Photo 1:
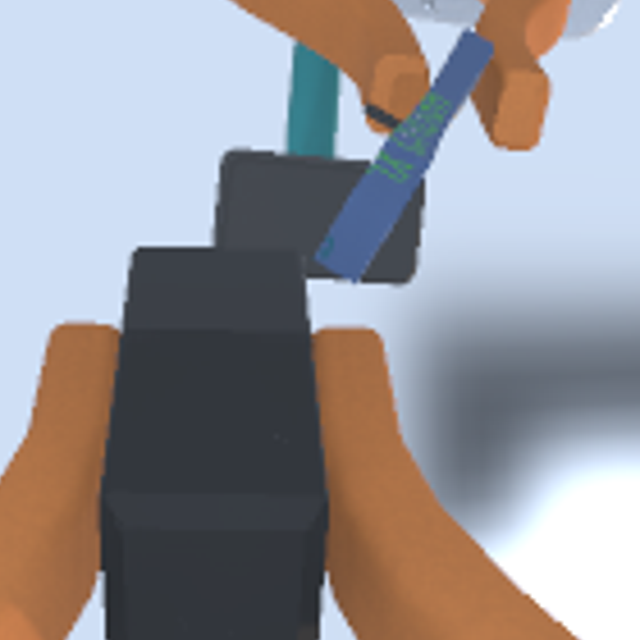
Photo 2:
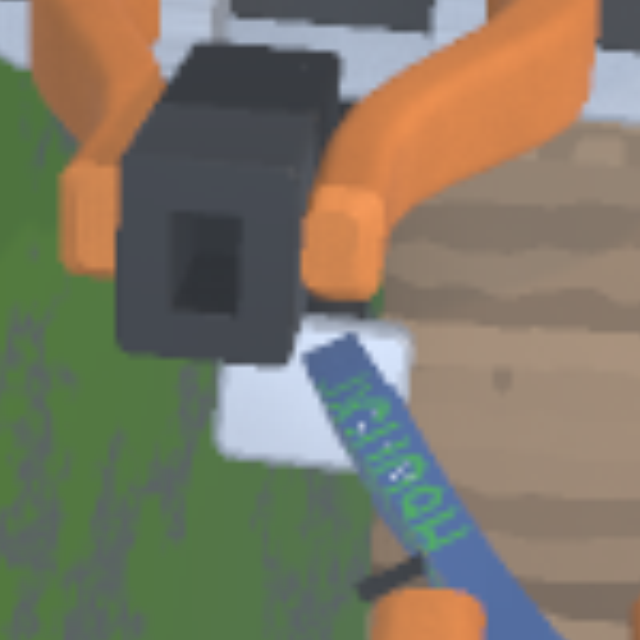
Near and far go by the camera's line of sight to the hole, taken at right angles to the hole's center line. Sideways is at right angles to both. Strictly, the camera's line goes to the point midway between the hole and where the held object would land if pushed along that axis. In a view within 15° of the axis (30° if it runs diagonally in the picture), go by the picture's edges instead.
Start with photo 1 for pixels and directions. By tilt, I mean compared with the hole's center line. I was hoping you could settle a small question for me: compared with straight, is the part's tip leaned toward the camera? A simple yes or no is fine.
Yes
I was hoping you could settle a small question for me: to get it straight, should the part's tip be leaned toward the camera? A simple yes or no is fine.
No
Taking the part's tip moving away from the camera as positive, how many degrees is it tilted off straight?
-5°
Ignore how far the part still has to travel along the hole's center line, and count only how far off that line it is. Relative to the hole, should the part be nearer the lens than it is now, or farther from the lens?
Farther
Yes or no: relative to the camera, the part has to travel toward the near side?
No
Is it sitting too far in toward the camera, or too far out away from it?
Too far in toward the camera
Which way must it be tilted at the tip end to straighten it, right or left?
right
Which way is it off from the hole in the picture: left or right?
Right
